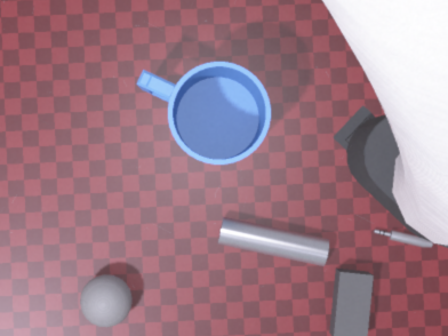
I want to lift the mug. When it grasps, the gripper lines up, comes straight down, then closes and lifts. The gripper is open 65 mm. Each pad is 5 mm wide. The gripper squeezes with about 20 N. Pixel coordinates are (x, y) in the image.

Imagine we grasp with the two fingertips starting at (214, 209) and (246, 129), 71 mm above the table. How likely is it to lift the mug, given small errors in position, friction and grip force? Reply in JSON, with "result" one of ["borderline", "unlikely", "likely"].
{"result": "likely"}
